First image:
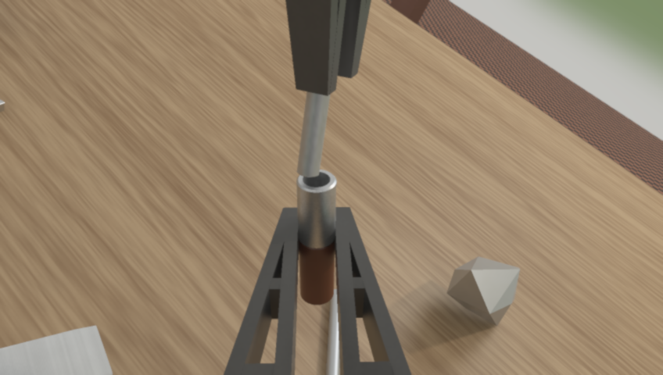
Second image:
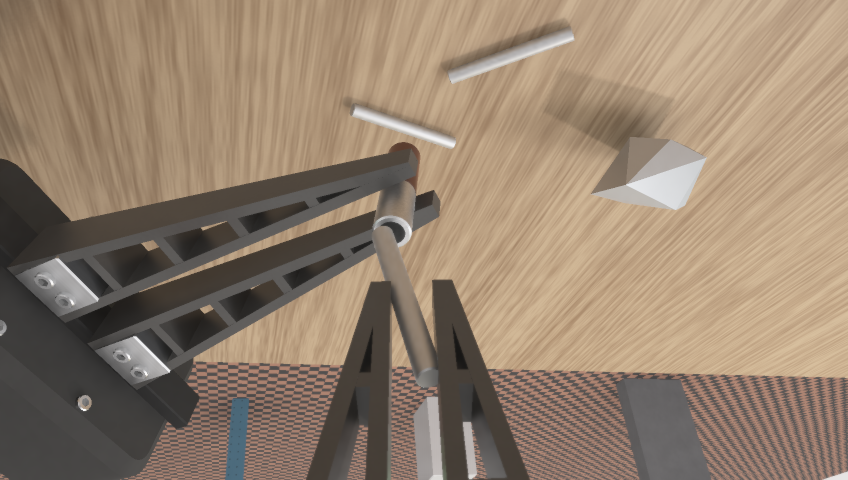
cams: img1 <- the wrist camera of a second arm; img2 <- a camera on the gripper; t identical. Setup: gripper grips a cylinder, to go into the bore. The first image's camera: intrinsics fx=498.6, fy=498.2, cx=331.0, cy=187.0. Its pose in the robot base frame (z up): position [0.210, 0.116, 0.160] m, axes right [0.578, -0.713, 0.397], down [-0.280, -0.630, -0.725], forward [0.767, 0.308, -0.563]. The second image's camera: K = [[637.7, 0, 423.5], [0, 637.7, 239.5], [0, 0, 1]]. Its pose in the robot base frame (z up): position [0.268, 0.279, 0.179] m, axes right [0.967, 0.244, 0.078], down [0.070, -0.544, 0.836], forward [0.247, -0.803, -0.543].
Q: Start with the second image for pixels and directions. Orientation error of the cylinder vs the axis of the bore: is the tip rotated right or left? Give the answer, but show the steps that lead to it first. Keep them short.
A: Tip at (382, 234)
30 mm back along its center line: (410, 319)
If it were straight, that would be at (365, 321)
The difference has a component of 43.7 px right
At about 5.08 px/mm, that's 43.7 / 5.08 = 8.6 mm
Its rear end leans asin(8.6 / 30) = 17° that way, so its tip points left
Answer: left
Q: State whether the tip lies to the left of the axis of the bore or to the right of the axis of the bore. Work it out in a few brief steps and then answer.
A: Tip at (382, 234), bore at (391, 233)
Gap along the axis ≈ 2.4 mm
Pushed straight in, it lands at (383, 228)
Its miss has a component of 9.2 px left
Scale that way ≈ 4.21 px/mm
Offset = 9.2 / 4.21 = 2.2 mm
Answer: left
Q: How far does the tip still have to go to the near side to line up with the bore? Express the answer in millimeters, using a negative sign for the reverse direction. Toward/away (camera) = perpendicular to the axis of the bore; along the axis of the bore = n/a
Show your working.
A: The second image: tip at (382, 234), bore at (391, 233)
The first image: tip at (307, 173), bore at (316, 179)
Let g be the gap along the axis, d the offset away from the second image's camera, and s the offset to the right in the second image
s ≈ -2.2 mm
In the second image it looks 0.7 mm out along the axis: 0.58 g + 0.82 d + 0.01 s = 0.7
In the first image it looks 1.3 mm out along the axis: 0.82 g - 0.33 d + 0.46 s = 1.3
Solving: g = 2.5 mm, d = -0.9 mm
Answer: -0.9
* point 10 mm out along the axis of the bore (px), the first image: (316, 142)
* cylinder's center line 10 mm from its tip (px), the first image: (313, 131)
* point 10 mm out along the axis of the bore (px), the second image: (387, 258)
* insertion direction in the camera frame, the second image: [0.05, -0.58, 0.81]
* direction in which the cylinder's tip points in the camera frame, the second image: [-0.24, -0.57, 0.79]
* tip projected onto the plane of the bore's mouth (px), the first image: (307, 182)
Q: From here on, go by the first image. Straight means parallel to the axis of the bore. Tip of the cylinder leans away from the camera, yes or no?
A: No
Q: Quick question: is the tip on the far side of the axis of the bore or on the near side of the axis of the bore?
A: near side
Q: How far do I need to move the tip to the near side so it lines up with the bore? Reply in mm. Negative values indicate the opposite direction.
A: -1.2
